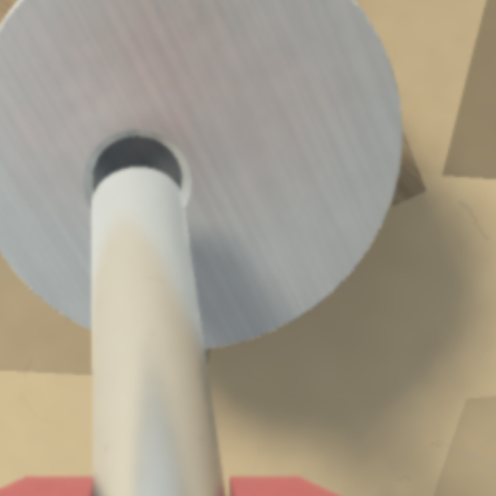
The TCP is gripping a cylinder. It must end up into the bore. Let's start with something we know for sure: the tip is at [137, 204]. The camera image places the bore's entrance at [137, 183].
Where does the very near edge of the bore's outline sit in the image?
[140, 138]

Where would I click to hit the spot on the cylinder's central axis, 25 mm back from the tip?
[145, 315]

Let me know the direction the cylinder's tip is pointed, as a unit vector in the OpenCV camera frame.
[-0.07, -0.69, 0.72]

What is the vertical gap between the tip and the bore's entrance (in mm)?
9.2

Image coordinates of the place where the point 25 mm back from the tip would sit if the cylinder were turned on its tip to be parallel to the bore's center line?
[132, 272]

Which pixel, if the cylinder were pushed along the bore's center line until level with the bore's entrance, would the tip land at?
[138, 184]

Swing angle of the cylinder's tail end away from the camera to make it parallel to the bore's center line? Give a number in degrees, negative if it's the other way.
-15

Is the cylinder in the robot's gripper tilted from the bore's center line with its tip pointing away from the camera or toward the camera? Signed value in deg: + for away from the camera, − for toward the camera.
-15

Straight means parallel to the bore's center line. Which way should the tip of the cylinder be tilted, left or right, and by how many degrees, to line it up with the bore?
Right, 5 degrees

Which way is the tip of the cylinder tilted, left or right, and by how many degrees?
Left, 5 degrees

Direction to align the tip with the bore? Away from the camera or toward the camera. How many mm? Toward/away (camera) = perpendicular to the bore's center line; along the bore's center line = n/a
0.2 mm toward
